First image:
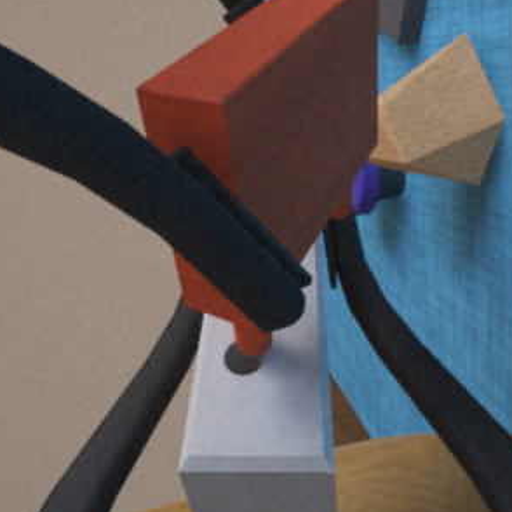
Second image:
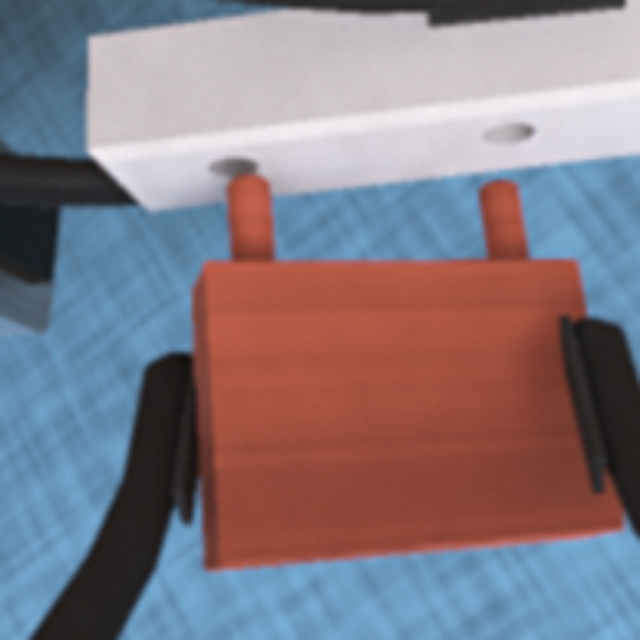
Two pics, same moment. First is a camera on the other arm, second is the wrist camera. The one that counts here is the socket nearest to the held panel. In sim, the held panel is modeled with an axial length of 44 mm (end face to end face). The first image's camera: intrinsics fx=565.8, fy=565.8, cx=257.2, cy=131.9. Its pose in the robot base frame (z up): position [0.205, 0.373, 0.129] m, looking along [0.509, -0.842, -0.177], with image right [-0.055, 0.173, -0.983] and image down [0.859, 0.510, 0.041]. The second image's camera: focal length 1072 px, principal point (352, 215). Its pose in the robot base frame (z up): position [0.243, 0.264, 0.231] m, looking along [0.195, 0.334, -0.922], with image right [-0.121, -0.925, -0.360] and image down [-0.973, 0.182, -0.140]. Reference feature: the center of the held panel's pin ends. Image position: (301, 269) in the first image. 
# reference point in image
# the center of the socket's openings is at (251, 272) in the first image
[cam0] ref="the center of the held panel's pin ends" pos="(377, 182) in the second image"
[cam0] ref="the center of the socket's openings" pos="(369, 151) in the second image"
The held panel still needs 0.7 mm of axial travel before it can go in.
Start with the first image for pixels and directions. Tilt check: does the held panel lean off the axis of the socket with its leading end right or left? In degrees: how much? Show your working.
Leading end at (301, 269)
30 mm back along its center line: (289, 112)
If it were straight, that would be at (289, 116)
The difference has a component of 0.5 px right
At about 7.08 px/mm, that's 0.5 / 7.08 = 0.1 mm
Its tail end leans asin(0.1 / 30) = 0° that way
Answer: 0°
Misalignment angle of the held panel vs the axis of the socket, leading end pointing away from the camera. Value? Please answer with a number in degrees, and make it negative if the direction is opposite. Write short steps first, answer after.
If it were straight, the held panel would be seen about 44° from end-on
It's seen about 46° from end-on
Its tail end leans 46 - 44 = 2° away from the camera, so its leading end points toward the camera
Answer: -2
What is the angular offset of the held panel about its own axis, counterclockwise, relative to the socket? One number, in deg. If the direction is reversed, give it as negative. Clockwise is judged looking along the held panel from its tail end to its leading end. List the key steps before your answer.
Across its leading end, its midline runs from (288, 264) to (315, 273)
Matched to the socket, that would run from (286, 269) to (317, 268)
So it's rolled about 25° clockwise
Answer: -25
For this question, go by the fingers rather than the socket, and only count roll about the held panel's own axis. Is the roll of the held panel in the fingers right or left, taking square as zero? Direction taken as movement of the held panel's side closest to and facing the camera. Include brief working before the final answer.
Across its leading end, its midline runs from (288, 264) to (315, 273)
Square in the fingers, that would run from (286, 268) to (317, 269)
So it's rolled about 21° left
Answer: left
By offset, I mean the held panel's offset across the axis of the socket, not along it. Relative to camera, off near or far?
Near
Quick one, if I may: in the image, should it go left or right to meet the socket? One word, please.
left
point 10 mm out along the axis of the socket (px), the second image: (374, 231)
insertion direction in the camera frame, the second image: [-0.06, -0.94, 0.34]
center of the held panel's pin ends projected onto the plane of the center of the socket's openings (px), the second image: (376, 177)
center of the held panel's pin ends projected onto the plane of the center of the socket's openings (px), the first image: (302, 272)
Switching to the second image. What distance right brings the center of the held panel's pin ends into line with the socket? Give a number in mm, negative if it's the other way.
-0.7
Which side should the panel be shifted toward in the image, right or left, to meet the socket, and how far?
Left, 0.7 mm
